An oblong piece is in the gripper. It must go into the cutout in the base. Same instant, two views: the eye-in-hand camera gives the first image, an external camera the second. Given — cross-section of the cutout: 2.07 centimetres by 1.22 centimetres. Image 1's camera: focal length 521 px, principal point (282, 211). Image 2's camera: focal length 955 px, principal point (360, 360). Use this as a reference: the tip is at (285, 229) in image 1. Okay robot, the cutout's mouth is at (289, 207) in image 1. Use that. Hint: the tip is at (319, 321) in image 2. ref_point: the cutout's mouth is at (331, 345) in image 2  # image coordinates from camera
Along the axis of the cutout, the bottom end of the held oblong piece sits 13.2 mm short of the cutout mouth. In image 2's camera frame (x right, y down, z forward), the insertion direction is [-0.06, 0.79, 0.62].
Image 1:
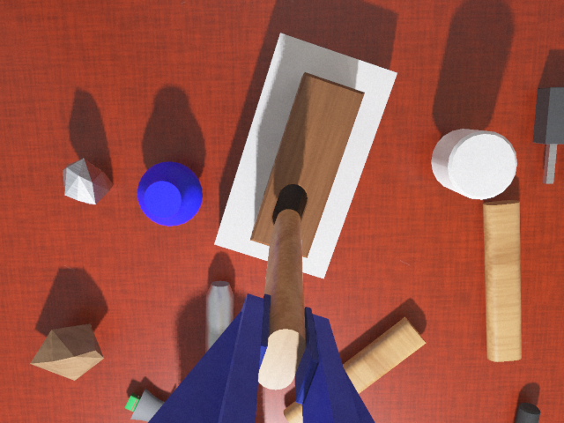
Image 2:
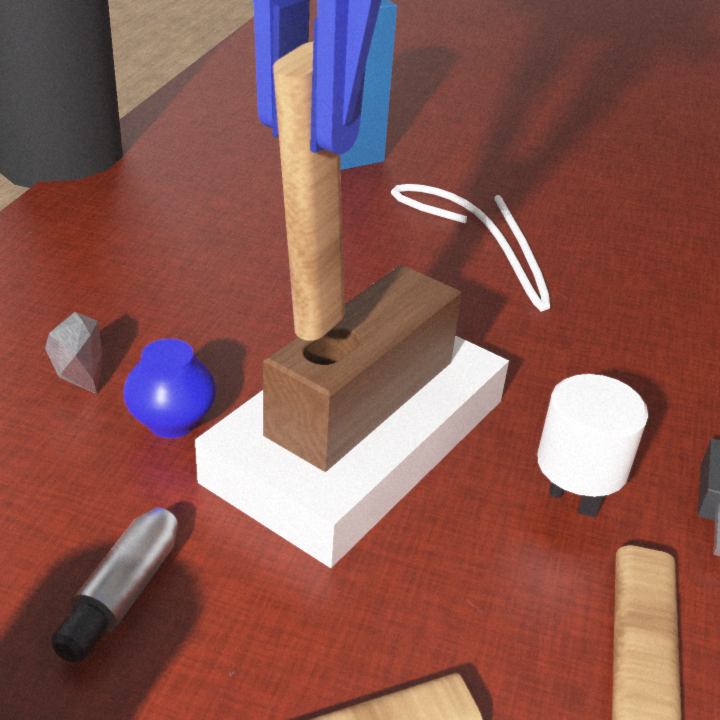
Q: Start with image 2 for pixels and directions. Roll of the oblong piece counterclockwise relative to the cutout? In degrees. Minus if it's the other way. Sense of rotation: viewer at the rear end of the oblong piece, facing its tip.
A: 0
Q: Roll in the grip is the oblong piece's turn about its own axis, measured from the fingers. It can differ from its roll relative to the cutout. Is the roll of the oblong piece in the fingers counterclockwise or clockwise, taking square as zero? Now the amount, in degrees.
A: 0 deg
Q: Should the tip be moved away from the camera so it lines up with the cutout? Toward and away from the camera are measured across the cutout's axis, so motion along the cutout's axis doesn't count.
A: Yes
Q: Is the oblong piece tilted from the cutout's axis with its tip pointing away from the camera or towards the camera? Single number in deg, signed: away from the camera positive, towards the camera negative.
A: 8
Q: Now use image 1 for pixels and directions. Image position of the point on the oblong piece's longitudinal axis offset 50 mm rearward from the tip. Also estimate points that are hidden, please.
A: (283, 289)
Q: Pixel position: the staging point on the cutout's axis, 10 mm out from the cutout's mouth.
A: (290, 212)
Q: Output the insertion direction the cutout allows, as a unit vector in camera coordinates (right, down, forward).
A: [0.00, -0.19, 0.98]
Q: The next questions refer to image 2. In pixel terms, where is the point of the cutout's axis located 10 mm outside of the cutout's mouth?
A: (332, 319)
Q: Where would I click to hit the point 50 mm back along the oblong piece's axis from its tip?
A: (312, 184)
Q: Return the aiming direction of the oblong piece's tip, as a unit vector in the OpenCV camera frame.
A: [0.01, 0.69, 0.72]
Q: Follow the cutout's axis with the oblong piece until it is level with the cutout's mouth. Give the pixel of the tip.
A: (318, 355)
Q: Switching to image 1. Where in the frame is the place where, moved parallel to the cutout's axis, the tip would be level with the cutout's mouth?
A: (285, 223)
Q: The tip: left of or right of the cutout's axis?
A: Left
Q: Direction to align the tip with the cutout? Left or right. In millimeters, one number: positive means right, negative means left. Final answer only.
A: 2.0
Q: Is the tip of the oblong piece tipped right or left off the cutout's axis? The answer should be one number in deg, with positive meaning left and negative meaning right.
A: -1
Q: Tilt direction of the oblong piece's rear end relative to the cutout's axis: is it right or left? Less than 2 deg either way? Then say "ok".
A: ok
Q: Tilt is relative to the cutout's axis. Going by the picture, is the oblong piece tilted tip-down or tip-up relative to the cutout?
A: tip-up
